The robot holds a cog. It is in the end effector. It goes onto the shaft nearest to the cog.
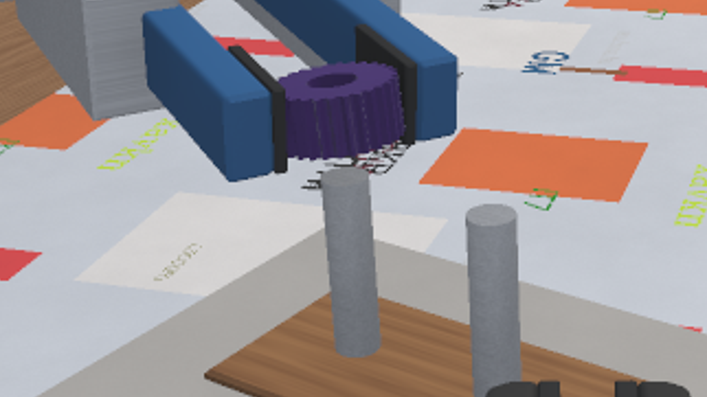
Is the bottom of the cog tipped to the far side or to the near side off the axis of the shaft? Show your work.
Bottom at (340, 138)
10 mm back along its center line: (332, 87)
If it were straight, that would be at (336, 88)
The difference has a component of 1.4 px to the far side
At about 1.87 px/mm, that's 1.4 / 1.87 = 0.7 mm
Its tail end leans asin(0.7 / 10) = 4° that way, so its bottom points to the near side
=> Near side
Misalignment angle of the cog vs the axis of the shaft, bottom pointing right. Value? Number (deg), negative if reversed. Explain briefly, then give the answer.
Bottom at (340, 138)
10 mm back along its center line: (332, 87)
If it were straight, that would be at (336, 88)
The difference has a component of 3.6 px left
At about 5.47 px/mm, that's 3.6 / 5.47 = 0.7 mm
Its tail end leans asin(0.7 / 10) = 4° that way, so its bottom points right
=> 4
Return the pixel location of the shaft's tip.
(344, 176)
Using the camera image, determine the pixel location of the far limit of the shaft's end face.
(344, 166)
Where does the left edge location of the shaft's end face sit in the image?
(320, 178)
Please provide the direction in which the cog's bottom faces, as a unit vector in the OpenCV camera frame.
[0.09, 0.94, 0.32]
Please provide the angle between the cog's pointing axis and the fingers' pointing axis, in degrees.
80 degrees
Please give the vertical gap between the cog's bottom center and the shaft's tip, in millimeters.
7.6 mm
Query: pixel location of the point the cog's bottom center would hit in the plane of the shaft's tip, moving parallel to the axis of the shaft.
(343, 174)
